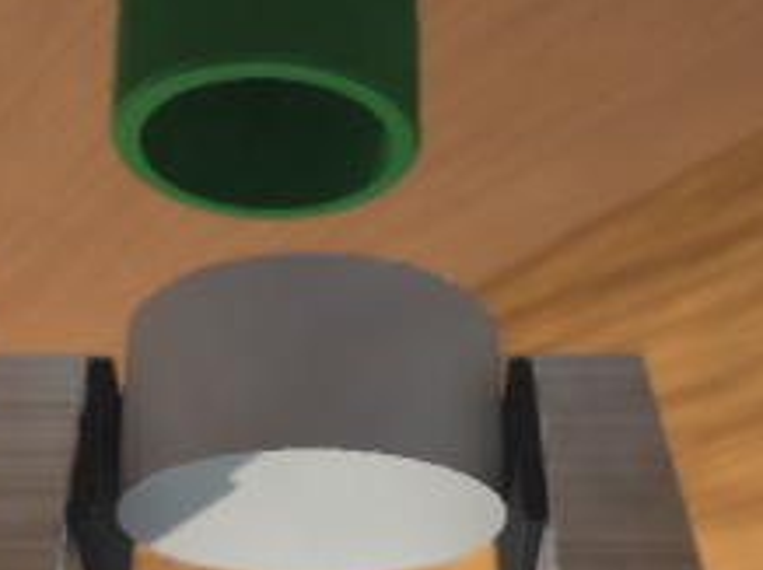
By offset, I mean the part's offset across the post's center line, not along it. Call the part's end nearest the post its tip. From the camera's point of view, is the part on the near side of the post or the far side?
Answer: The far side.
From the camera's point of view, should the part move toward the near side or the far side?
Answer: Toward the near side.
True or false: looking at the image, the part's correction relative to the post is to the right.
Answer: False
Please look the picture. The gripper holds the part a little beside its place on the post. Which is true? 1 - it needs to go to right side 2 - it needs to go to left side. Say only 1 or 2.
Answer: 2
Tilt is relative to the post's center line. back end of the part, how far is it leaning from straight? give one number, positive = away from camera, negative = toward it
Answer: -3°
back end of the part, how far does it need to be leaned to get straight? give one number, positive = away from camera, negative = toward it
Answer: +3°
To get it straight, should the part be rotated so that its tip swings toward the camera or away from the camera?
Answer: Toward the camera
